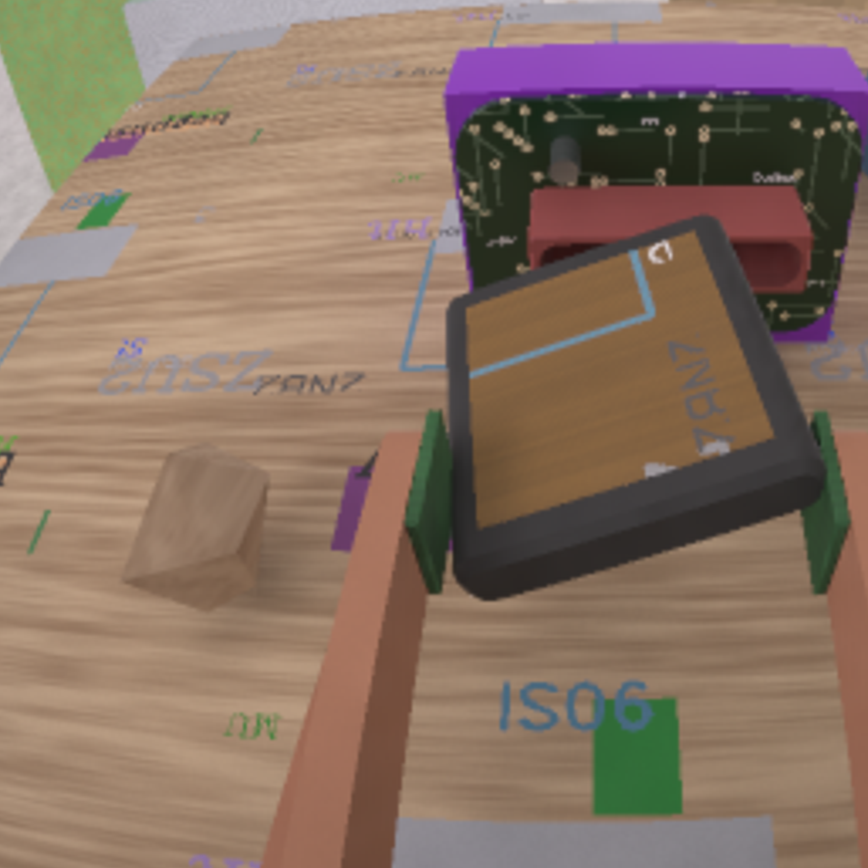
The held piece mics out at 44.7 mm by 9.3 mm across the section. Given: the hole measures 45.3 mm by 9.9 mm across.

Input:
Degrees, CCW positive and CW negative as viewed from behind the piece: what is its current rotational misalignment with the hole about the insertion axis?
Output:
15.9°
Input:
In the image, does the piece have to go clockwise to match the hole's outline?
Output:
Yes.
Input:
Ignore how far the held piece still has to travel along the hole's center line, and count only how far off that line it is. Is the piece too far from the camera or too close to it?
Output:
Too close to the camera, by 8.7 mm.
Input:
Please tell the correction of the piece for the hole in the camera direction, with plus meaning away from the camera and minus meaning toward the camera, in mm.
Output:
+8.7 mm
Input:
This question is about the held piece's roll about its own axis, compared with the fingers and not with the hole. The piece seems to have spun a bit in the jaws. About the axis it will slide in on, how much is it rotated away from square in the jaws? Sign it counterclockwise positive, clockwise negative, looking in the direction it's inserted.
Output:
15.9°
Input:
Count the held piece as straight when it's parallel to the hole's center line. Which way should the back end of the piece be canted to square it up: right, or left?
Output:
It should be canted left.
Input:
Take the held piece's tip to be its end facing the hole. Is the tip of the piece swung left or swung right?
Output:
It's swung left.
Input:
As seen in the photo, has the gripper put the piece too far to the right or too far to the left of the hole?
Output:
It has put it too far to the left.
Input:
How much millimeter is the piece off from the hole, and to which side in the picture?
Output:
14.2 mm to the left
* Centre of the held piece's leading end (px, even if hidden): (584, 272)
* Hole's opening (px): (671, 265)
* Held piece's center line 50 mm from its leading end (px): (640, 536)
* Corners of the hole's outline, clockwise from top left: (537, 245), (804, 241), (797, 287), (540, 291)
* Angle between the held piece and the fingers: 9.4°
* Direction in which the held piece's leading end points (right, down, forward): [-0.16, -0.72, 0.68]
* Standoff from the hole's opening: 12.2 mm
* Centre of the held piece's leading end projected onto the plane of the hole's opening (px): (584, 228)
